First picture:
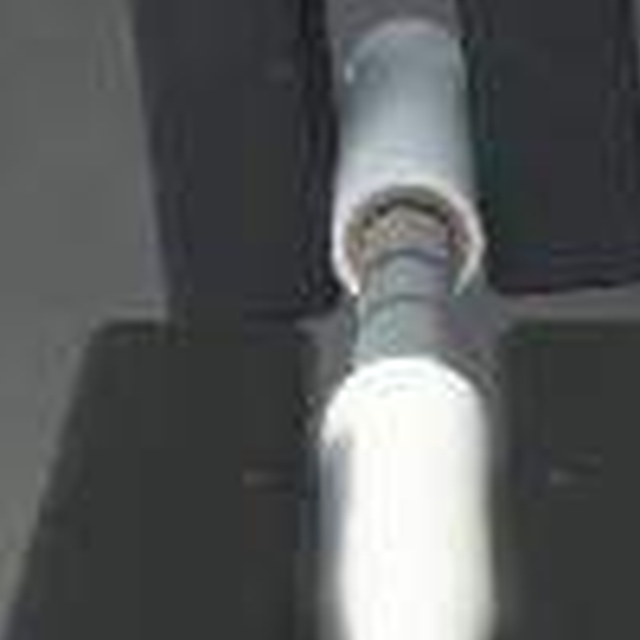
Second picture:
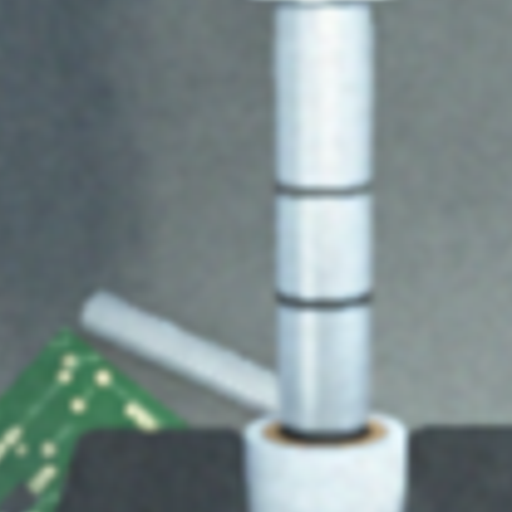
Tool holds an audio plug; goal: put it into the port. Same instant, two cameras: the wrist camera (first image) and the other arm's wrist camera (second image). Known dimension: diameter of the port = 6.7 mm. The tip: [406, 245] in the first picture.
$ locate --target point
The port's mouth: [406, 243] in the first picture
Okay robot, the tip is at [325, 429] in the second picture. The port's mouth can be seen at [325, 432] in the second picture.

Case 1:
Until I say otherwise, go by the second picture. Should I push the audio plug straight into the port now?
Yes. It's lined up and straight, so push it straight in.
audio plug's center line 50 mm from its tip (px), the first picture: [405, 609]
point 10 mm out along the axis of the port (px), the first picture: [406, 299]
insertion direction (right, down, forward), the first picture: [-0.01, -0.25, 0.97]
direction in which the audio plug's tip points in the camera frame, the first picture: [-0.01, -0.25, 0.97]
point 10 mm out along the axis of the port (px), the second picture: [324, 289]
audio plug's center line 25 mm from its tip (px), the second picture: [322, 66]
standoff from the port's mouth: 0.2 mm
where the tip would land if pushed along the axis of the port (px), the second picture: [325, 431]
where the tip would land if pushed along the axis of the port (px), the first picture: [406, 244]

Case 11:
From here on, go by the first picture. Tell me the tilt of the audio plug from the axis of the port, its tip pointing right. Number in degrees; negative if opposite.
0
